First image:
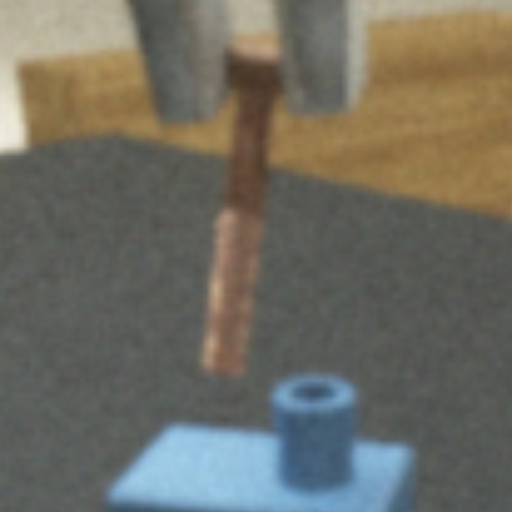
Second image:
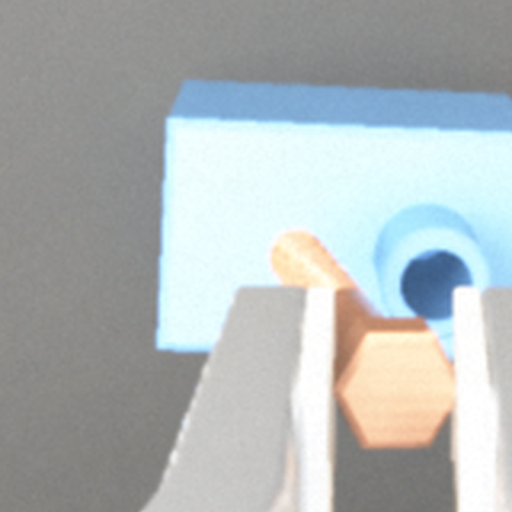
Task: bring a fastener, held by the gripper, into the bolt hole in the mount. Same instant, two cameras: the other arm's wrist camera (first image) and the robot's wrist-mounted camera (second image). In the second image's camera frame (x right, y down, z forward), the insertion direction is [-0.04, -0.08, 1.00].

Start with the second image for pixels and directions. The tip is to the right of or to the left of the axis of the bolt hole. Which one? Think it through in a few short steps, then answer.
Tip at (295, 255), bolt hole at (436, 285)
Gap along the axis ≈ 1.4 mm
Pushed straight in, it lands at (295, 252)
Its miss has a component of 140.8 px to the left
Scale that way ≈ 11.51 px/mm
Offset = 140.8 / 11.51 = 12.2 mm
Answer: Left
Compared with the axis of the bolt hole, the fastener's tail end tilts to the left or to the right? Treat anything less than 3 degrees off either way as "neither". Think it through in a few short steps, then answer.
Tip at (295, 255)
30 mm back along its center line: (371, 353)
If it were straight, that would be at (297, 350)
The difference has a component of 73.7 px to the right
At about 14.25 px/mm, that's 73.7 / 14.25 = 5.2 mm
Its tail end leans asin(5.2 / 30) = 10° that way, so its tip points to the left
Answer: Right
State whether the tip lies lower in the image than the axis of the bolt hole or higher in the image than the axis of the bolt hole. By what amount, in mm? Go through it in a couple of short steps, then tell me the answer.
Tip at (295, 255), bolt hole at (436, 285)
Gap along the axis ≈ 1.4 mm
Pushed straight in, it lands at (295, 252)
Its miss has a component of 34.4 px toward the top of the picture
Scale that way ≈ 11.35 px/mm
Offset = 34.4 / 11.35 = 3.0 mm
Answer: 3.0 mm higher
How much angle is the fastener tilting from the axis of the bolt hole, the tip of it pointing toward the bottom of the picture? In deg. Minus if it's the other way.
-1
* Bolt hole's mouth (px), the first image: (313, 392)
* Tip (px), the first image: (224, 367)
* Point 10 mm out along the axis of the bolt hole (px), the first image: (312, 313)
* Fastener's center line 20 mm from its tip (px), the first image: (242, 214)
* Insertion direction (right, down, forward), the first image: [0.04, 0.91, 0.42]
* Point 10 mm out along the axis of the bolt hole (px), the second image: (446, 314)
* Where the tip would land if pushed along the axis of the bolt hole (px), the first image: (224, 378)
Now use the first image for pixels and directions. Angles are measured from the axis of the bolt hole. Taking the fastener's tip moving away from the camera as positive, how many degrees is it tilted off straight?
3°
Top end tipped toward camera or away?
toward
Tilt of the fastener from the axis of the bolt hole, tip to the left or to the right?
Left
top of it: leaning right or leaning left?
right
